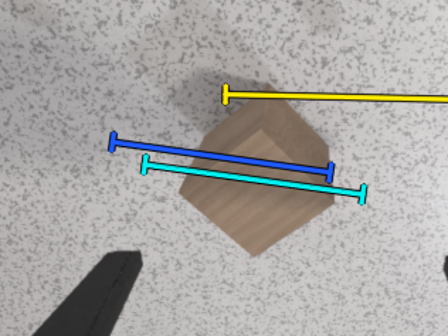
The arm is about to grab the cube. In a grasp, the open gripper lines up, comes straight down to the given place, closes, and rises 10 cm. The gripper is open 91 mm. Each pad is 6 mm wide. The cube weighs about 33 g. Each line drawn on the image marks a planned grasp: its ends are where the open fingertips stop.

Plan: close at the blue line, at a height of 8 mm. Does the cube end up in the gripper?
No
